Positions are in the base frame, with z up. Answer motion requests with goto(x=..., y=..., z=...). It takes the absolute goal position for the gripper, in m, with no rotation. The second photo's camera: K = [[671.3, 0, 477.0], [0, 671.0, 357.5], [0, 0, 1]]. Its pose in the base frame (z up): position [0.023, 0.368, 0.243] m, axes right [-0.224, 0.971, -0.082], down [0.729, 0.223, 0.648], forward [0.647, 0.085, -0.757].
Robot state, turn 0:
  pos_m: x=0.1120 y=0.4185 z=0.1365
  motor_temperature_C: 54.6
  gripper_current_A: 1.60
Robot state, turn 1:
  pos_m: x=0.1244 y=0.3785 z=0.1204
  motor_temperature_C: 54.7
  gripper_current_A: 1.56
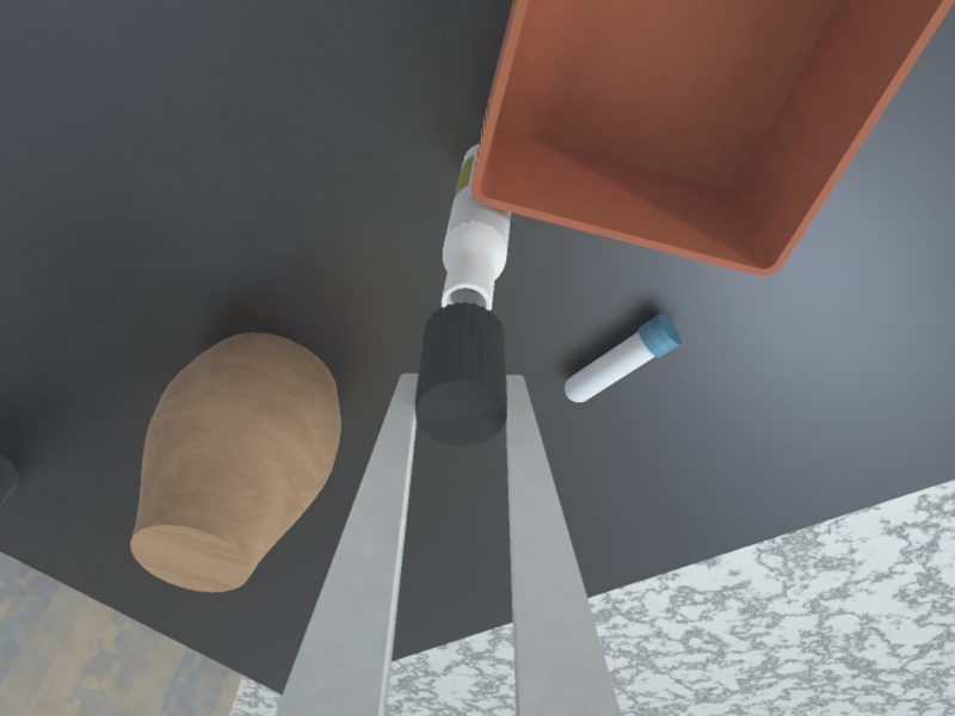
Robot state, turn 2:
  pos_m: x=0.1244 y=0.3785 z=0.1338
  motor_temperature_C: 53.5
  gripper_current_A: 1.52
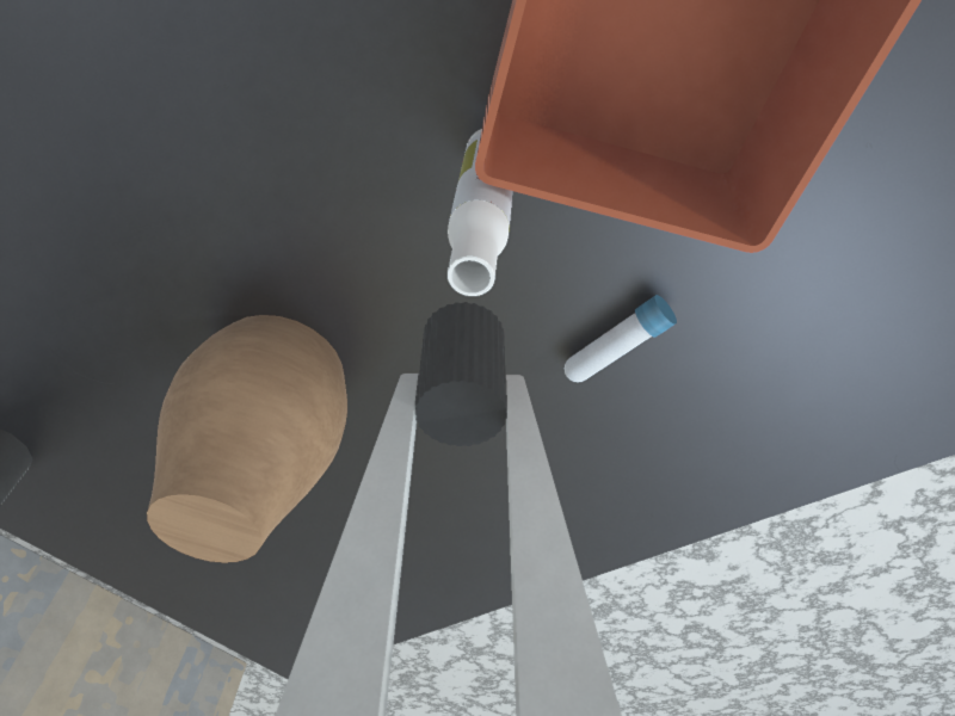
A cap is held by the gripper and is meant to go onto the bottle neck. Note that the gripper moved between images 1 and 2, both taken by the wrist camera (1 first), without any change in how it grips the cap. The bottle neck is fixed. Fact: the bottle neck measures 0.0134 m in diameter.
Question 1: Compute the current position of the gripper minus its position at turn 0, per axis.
x=0.0124 y=-0.0400 z=-0.0027

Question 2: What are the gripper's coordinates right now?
x=0.1244 y=0.3785 z=0.1338
